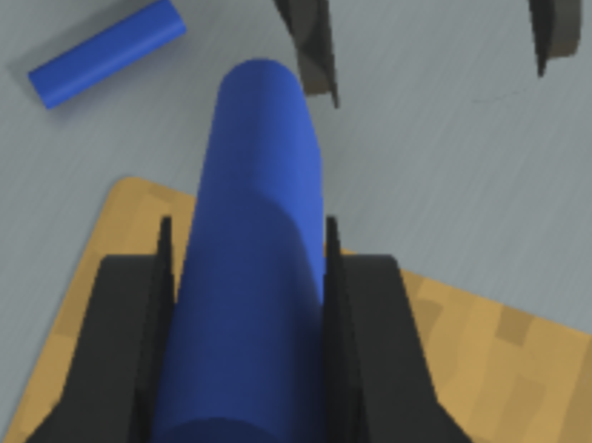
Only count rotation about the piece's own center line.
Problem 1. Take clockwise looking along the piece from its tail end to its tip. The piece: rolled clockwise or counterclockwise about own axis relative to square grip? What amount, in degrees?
Counterclockwise, 18 deg
